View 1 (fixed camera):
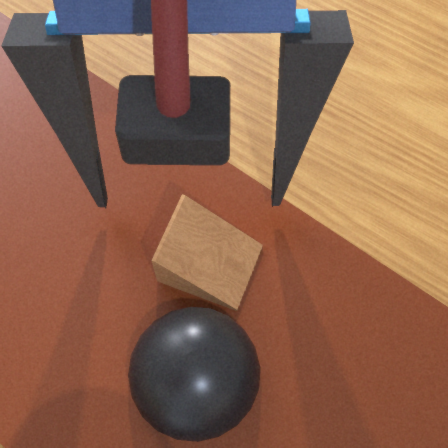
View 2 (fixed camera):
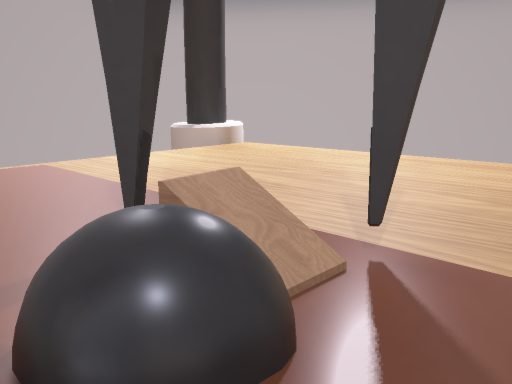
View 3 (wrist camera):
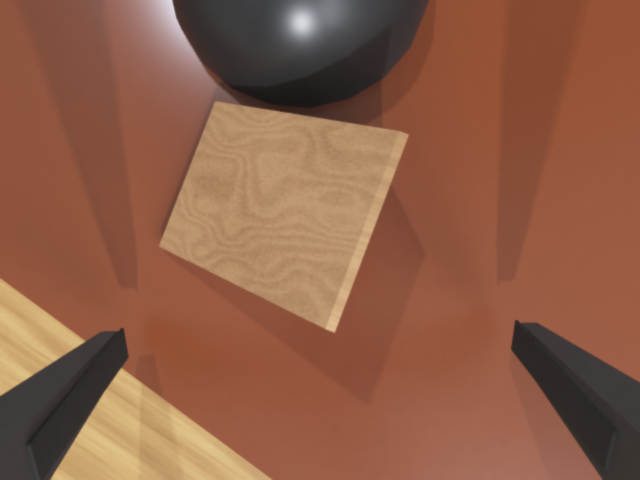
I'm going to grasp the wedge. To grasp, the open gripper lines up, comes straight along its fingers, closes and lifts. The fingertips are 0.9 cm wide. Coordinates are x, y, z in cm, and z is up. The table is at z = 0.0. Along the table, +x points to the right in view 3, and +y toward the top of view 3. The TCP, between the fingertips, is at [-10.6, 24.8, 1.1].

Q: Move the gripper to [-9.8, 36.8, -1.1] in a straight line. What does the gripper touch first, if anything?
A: The table
